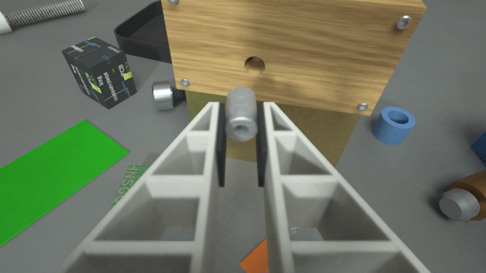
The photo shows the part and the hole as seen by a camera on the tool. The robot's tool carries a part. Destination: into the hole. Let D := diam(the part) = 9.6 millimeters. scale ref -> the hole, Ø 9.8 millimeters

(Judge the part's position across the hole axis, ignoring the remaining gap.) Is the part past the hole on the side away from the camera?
No

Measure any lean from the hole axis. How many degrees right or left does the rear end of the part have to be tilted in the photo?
10.1° left.

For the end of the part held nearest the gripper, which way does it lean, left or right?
right

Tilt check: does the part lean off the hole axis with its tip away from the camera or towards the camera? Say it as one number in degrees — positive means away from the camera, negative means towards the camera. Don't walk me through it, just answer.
2.5

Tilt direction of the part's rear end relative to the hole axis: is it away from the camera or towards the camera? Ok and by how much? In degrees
towards, 2.5°
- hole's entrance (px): (254, 65)
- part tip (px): (241, 98)
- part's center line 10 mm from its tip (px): (241, 119)
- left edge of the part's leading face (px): (226, 96)
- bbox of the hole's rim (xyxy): [244, 56, 265, 75]
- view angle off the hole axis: 32.3°
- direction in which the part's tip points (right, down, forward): [0.00, -0.72, 0.69]
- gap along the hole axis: 41 mm
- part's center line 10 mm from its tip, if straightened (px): (235, 119)
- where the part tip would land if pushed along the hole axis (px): (257, 40)
